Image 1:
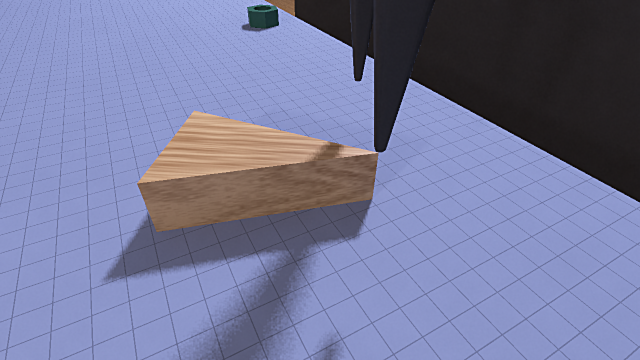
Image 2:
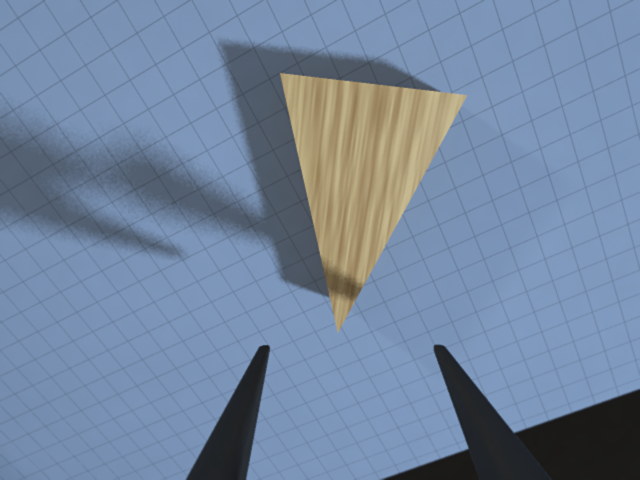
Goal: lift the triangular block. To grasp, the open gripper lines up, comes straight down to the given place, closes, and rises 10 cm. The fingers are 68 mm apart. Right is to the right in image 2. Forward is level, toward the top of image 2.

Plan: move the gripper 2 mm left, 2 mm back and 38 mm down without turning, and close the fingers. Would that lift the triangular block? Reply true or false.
true

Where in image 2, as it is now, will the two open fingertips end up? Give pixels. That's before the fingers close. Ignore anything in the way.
(275, 305) and (410, 304)

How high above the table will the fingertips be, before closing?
16 mm

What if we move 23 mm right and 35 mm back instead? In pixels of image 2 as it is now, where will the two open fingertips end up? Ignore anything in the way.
(323, 414) and (476, 414)

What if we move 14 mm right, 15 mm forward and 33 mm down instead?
(306, 281) and (448, 280)

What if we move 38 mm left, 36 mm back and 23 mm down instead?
(202, 380) and (338, 380)

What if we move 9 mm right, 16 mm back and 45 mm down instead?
(298, 322) and (426, 321)

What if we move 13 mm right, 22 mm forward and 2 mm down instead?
(299, 299) and (469, 298)

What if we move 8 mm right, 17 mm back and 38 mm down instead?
(296, 331) and (427, 331)

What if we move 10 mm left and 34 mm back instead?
(249, 412) and (402, 412)
